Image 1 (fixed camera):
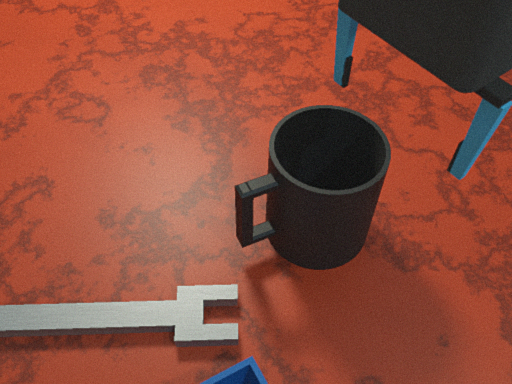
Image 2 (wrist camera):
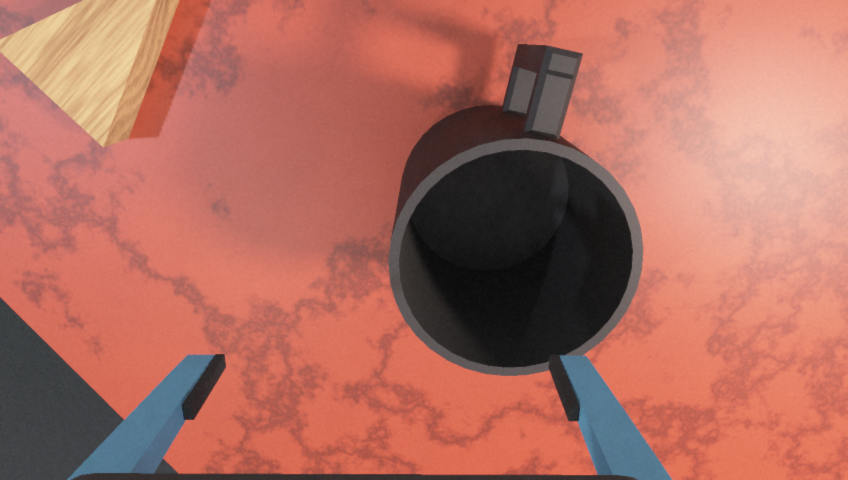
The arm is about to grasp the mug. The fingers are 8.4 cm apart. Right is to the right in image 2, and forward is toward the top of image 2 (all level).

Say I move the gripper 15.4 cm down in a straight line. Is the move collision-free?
No
